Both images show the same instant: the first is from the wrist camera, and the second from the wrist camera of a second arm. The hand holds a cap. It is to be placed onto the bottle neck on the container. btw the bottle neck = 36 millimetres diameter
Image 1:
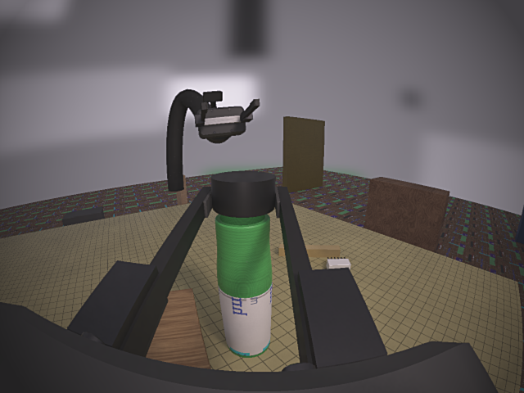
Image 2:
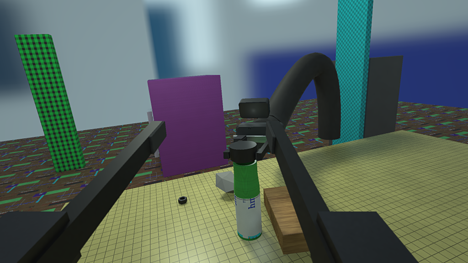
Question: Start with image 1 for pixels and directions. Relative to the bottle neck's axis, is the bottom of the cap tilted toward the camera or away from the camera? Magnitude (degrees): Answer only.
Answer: 0.4° away

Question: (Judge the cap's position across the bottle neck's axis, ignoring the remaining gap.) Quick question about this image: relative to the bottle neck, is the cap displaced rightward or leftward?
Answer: It's displaced rightward.

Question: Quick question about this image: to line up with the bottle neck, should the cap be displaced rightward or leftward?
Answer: It should be displaced leftward.
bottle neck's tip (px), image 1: (242, 216)
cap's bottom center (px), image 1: (243, 206)
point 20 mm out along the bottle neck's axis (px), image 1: (241, 186)
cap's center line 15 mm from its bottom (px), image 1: (243, 184)
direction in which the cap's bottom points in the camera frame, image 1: [-0.01, 0.96, 0.27]
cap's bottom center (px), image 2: (243, 157)
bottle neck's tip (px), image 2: (244, 161)
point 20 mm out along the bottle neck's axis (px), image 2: (244, 148)
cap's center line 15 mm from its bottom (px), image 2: (243, 148)
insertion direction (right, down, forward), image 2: [0.08, 0.96, 0.26]
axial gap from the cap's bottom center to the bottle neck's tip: 6 mm
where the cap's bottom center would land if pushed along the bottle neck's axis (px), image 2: (244, 161)
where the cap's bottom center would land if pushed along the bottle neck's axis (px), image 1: (243, 215)
